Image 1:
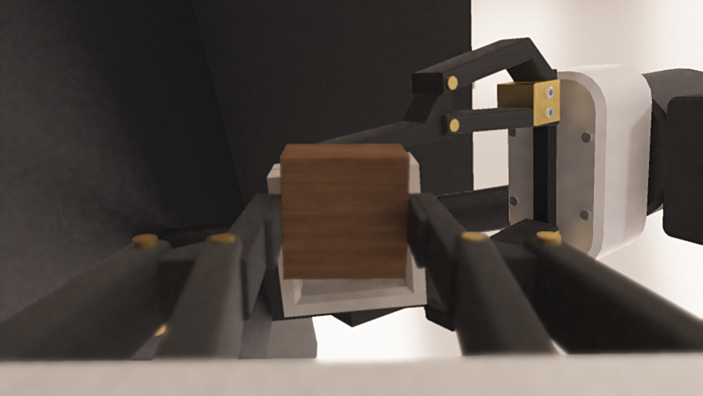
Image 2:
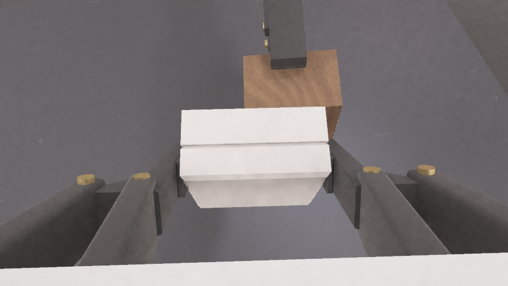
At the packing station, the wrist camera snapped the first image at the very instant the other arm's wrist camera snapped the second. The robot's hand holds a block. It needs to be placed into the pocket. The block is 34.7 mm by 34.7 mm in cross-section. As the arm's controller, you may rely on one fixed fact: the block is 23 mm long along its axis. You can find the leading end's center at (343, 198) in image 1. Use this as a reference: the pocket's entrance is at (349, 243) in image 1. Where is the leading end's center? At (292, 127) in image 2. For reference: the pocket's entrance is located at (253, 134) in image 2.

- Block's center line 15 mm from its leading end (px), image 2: (290, 92)
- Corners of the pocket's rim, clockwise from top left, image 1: (288, 194), (400, 184), (407, 289), (300, 298)
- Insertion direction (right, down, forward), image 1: [-0.03, -0.25, 0.97]
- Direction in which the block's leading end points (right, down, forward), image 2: [0.03, 0.94, -0.34]
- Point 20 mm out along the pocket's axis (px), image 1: (351, 265)
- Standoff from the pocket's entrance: 2.8 mm
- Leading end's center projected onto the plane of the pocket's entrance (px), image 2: (293, 133)
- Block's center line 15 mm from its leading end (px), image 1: (344, 211)
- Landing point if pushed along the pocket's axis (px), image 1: (343, 196)
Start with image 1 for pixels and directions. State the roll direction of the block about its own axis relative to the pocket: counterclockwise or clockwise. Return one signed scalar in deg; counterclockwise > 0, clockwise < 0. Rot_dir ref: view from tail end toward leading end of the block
-5.1
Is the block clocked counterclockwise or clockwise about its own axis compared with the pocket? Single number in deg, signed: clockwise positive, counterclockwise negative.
5.1
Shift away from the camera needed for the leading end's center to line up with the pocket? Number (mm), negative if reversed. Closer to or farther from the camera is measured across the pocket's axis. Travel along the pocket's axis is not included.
15.7
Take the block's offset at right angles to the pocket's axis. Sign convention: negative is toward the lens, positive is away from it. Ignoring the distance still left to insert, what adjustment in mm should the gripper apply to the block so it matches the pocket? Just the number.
15.7
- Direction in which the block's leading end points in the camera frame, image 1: [-0.03, -0.25, 0.97]
